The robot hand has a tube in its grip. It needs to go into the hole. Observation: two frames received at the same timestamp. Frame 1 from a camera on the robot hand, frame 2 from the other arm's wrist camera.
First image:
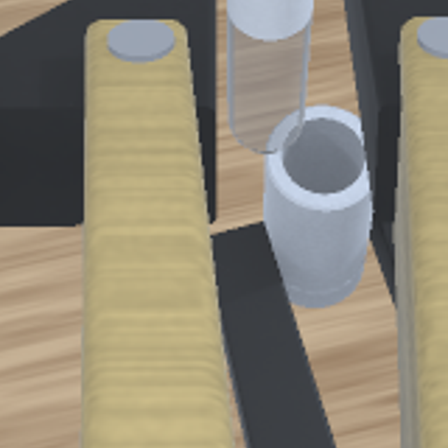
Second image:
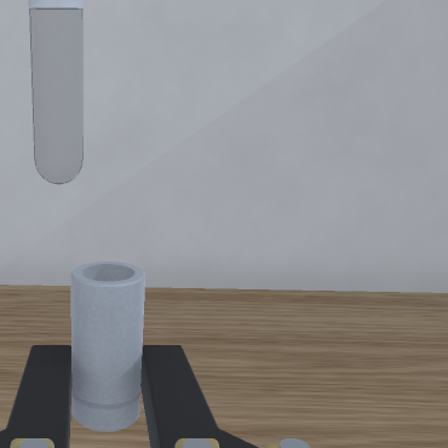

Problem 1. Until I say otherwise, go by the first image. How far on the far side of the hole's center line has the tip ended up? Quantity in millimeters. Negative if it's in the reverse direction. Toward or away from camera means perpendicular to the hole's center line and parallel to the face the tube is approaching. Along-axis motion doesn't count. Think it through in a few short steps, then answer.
The first image: tip at (265, 132), hole at (323, 155)
The second image: tip at (59, 183), hole at (108, 272)
Let g be the gap along the axis, d the offset away from the first image's camera, and s the offset to the right in the first image
s ≈ -7.4 mm
In the first image it looks 1.8 mm out along the axis: 0.46 g + 0.89 d + 0.04 s = 1.8
In the second image it looks 16.4 mm out along the axis: 0.95 g + 0.3 d - 0.1 s = 16.4
Solving: g = 18.8 mm, d = -7.4 mm
So: -7.4
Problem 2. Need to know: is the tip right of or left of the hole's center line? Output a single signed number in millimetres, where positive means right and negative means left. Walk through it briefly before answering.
Tip at (265, 132), hole at (323, 155)
Gap along the axis ≈ 18.8 mm
Pushed straight in, it lands at (263, 201)
Its miss has a component of 57.0 px left
Scale that way ≈ 7.66 px/mm
Offset = 57.0 / 7.66 = 7.4 mm
So: -7.4
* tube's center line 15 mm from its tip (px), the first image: (267, 69)
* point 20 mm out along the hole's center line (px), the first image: (330, 79)
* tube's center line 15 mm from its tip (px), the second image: (57, 97)
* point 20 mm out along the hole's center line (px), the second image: (109, 172)
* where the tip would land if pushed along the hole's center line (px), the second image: (60, 279)
